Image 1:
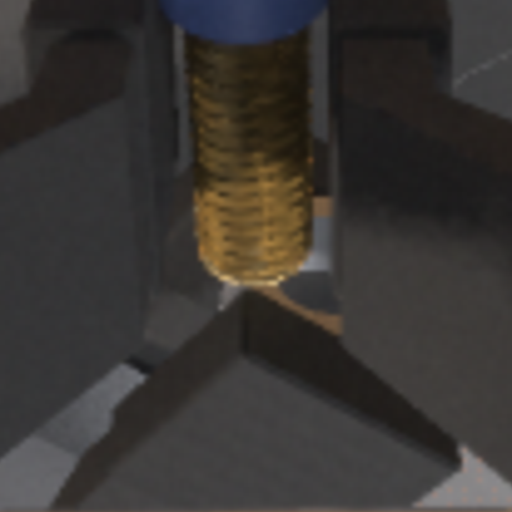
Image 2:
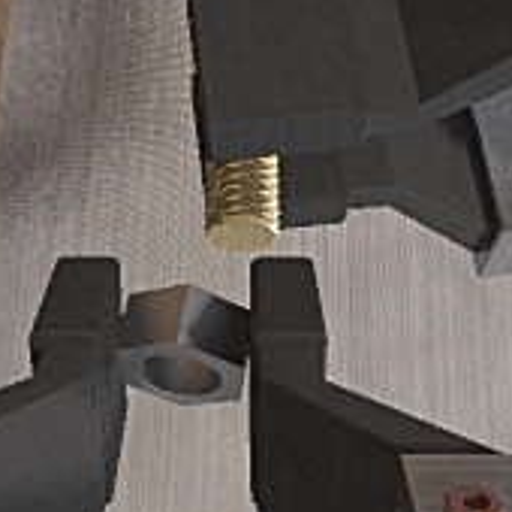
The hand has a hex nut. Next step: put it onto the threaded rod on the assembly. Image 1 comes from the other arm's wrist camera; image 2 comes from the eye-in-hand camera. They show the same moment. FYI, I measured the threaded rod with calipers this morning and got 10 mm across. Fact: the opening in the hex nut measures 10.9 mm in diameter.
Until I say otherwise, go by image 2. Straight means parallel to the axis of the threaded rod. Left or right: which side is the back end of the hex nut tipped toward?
Left
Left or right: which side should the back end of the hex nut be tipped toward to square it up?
Right
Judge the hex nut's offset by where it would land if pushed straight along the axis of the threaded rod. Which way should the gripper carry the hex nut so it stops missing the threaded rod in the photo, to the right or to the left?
It should carry it to the right.
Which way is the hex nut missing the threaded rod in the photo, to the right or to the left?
It's missing it to the left.
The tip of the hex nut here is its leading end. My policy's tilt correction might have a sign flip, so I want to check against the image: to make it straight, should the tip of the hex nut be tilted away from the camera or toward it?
The tip should be tilted toward the camera.
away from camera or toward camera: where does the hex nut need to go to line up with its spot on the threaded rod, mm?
toward camera, 6 mm
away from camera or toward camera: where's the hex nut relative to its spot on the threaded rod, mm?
away from camera, 6 mm
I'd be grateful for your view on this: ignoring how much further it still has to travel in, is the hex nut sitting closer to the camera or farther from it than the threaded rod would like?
farther
